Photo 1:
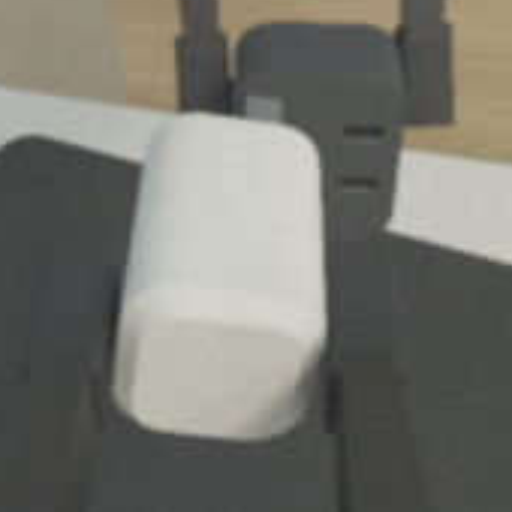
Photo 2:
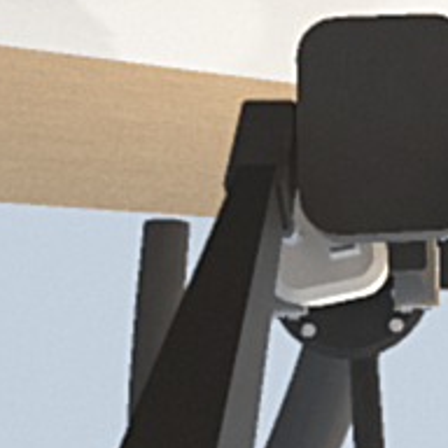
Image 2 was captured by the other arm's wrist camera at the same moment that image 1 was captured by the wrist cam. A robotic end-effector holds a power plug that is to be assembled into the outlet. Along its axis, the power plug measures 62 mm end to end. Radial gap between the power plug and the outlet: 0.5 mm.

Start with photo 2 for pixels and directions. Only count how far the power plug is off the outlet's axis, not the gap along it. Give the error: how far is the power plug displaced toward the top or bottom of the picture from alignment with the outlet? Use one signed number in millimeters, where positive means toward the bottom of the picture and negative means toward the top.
+15.7 mm

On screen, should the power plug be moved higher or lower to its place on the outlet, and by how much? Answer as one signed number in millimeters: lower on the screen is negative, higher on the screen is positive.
+15.7 mm

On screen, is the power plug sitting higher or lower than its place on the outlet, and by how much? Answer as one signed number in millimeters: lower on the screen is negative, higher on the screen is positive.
-15.7 mm

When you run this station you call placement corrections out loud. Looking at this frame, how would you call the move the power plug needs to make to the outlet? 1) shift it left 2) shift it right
2

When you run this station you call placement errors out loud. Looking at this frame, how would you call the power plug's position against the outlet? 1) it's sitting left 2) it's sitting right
1
